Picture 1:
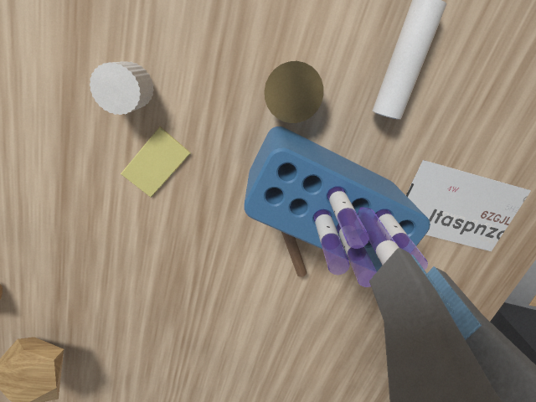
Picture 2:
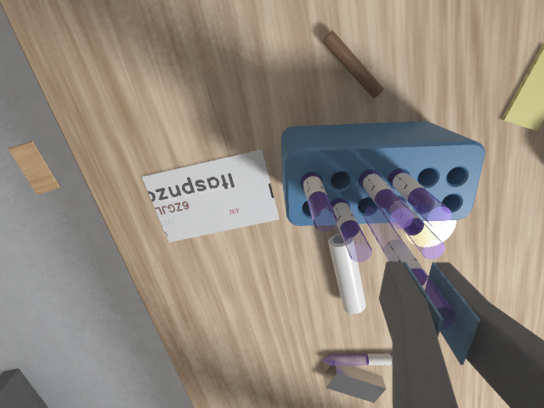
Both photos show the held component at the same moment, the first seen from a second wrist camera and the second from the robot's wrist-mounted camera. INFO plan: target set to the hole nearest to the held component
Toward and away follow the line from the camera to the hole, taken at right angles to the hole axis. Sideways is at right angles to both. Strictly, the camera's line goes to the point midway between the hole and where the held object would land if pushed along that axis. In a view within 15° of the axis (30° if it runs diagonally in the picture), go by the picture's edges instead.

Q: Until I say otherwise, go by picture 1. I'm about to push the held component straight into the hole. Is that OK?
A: Yes. It's lined up and straight, so guide it straight in.
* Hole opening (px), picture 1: (360, 207)
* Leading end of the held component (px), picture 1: (361, 209)
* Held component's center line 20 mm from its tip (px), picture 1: (372, 226)
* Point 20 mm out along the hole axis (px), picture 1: (371, 224)
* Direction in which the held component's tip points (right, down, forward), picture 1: [-0.01, -0.41, 0.91]
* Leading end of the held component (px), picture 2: (368, 208)
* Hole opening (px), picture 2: (367, 206)
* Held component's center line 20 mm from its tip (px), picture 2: (380, 225)
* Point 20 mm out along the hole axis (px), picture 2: (378, 223)
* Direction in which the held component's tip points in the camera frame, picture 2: [-0.01, -0.41, 0.91]
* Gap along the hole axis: 2.2 mm
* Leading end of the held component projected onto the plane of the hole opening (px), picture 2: (367, 206)
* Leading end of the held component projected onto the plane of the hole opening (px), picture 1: (360, 207)
